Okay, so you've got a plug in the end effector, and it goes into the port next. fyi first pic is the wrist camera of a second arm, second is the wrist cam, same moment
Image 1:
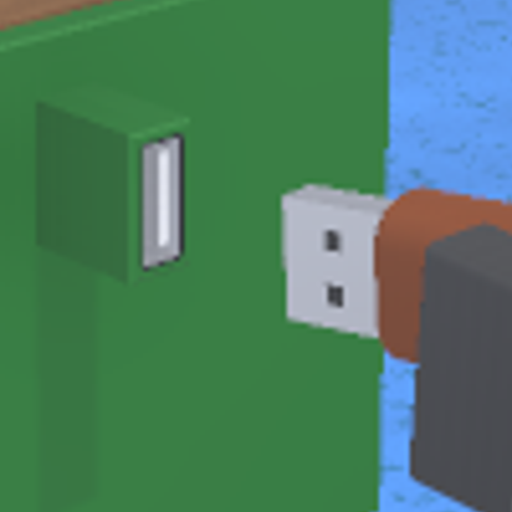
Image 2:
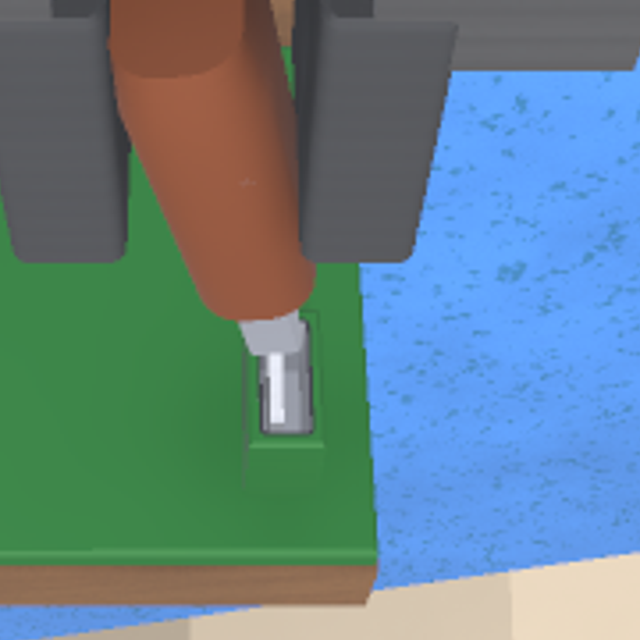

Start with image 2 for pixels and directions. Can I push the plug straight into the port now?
Not yet. Tilt the plug's tail end 10° to the right and 6° away from the viewer, pivoting on its tip. Move the plug 2.0 mm to the right. Then guide it straight in.
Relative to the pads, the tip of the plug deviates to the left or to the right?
Right
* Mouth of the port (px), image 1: (162, 202)
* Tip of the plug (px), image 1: (297, 251)
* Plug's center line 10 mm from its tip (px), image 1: (386, 269)
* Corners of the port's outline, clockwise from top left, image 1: (143, 147), (180, 136), (180, 255), (143, 267)
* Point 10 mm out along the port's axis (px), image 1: (232, 230)
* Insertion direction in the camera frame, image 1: [-0.66, -0.24, 0.71]
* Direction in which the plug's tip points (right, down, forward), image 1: [-0.78, -0.13, 0.61]
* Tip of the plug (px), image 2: (273, 293)
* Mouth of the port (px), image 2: (285, 376)
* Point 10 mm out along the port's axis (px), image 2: (291, 332)
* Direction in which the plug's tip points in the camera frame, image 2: [0.16, 0.44, 0.88]
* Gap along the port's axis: 16.8 mm
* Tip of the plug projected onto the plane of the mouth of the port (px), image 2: (265, 370)
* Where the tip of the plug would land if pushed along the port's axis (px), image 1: (177, 203)
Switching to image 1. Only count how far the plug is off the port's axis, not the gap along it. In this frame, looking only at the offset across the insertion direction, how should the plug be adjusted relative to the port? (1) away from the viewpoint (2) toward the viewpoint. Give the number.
2
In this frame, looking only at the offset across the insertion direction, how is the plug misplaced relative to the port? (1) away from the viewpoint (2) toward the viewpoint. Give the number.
1
